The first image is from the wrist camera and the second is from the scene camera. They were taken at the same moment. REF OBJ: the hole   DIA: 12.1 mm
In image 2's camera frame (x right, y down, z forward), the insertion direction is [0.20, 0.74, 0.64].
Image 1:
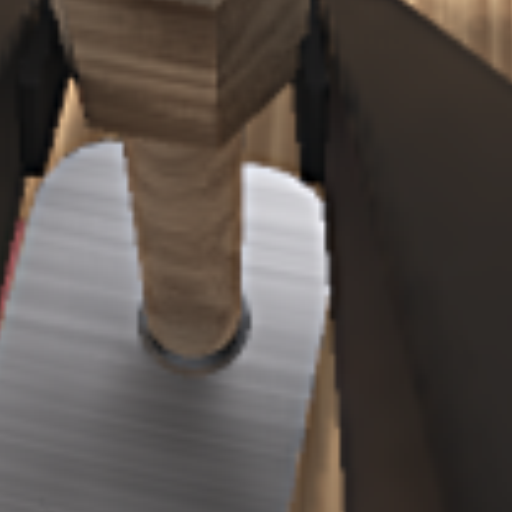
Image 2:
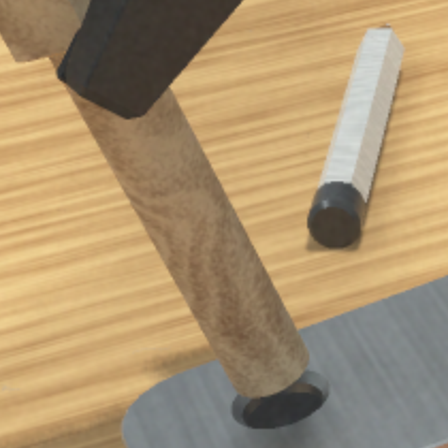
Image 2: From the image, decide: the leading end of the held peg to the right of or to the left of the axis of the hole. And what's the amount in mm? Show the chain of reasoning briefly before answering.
Tip at (271, 369), hole at (280, 398)
Gap along the axis ≈ 5.2 mm
Pushed straight in, it lands at (280, 398)
Its miss has a component of 0.1 px right
Scale that way ≈ 6.89 px/mm
Offset = 0.1 / 6.89 = 0.0 mm
Final answer: 0.0 mm
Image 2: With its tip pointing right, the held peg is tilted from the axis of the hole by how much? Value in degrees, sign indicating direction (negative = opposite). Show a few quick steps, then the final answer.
Tip at (271, 369)
50 mm back along its center line: (115, 82)
If it were straight, that would be at (170, 50)
The difference has a component of 61.6 px left
At about 7.73 px/mm, that's 61.6 / 7.73 = 8.0 mm
Its back end leans asin(8.0 / 50) = 9° that way, so its tip points right
Final answer: 9
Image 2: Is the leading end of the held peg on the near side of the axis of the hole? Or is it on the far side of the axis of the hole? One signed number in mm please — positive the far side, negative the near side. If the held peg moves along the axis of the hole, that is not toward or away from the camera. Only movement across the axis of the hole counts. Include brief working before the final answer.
Tip at (271, 369), hole at (280, 398)
Gap along the axis ≈ 5.2 mm
Pushed straight in, it lands at (280, 398)
Its miss has a component of 0.0 px to the far side
Scale that way ≈ 3.64 px/mm
Offset = 0.0 / 3.64 = 0.0 mm
Final answer: 0.0
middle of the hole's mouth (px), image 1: (194, 321)
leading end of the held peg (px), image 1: (193, 313)
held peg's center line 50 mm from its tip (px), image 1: (182, 112)
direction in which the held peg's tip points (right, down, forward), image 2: [0.34, 0.65, 0.68]
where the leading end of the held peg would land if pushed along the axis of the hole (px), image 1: (194, 321)
